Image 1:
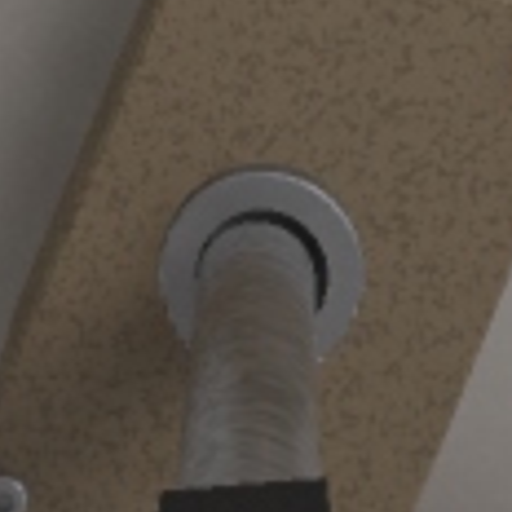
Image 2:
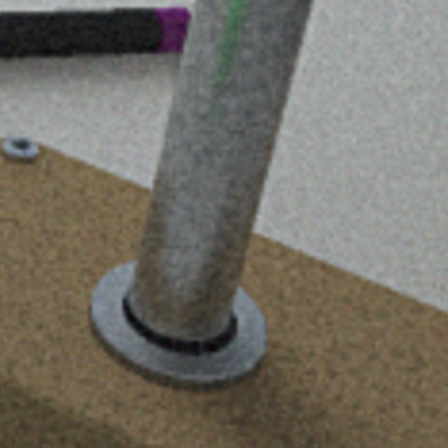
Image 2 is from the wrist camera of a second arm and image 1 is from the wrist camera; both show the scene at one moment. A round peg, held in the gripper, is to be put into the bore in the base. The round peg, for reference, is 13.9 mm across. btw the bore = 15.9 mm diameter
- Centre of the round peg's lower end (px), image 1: (256, 282)
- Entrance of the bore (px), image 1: (261, 277)
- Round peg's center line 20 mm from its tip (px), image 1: (251, 388)
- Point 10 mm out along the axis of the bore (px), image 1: (260, 326)
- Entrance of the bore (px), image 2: (179, 314)
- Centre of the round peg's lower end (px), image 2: (178, 305)
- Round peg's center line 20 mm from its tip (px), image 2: (207, 189)
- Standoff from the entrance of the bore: 2.1 mm
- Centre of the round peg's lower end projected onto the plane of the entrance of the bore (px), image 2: (176, 317)
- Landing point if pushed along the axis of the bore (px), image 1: (256, 272)
